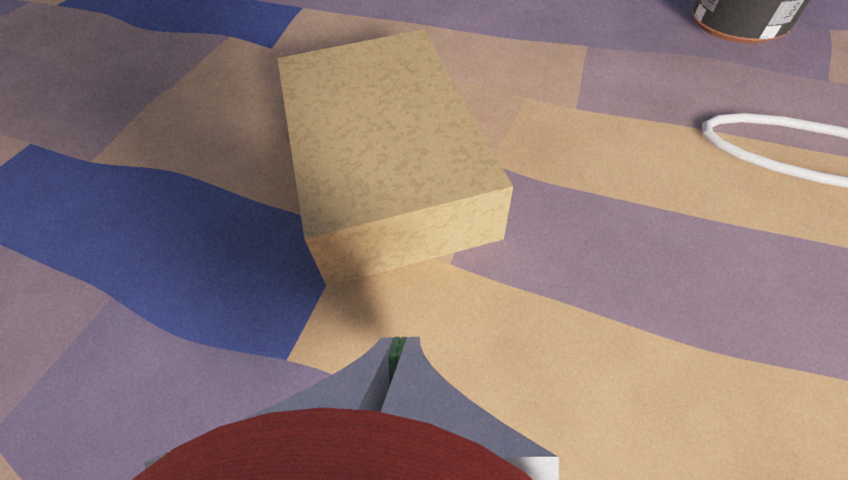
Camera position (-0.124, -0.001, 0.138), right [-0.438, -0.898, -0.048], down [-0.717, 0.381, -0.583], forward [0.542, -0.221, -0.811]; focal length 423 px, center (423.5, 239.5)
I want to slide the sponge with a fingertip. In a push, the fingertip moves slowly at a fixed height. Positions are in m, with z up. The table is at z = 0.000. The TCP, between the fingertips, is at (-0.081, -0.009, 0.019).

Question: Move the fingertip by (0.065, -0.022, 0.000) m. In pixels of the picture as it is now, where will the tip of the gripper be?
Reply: (384, 189)

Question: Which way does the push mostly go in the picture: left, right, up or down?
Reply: up

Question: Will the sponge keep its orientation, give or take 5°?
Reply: Yes.
